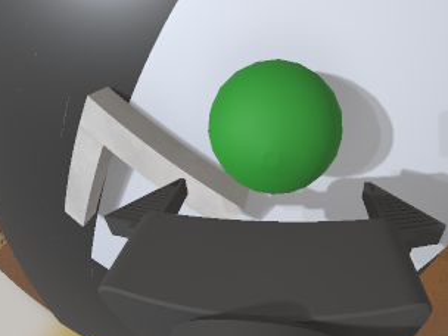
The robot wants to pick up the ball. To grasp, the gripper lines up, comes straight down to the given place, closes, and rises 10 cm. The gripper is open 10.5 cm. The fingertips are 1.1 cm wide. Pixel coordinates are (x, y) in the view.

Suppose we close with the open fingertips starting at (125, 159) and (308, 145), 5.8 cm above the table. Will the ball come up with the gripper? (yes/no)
no
